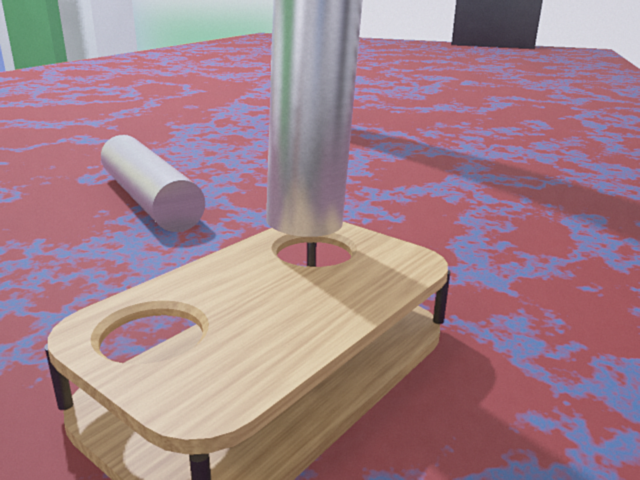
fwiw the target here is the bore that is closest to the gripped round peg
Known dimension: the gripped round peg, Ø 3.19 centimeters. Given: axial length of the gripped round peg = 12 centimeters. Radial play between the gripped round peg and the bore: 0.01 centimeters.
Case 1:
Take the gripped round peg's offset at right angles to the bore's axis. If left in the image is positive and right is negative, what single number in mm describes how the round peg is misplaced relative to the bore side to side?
+4 mm
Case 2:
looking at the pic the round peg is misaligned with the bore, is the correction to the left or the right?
to the right
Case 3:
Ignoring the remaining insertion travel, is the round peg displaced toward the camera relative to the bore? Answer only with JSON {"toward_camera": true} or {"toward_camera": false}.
{"toward_camera": false}
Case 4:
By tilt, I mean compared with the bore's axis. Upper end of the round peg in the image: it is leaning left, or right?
right
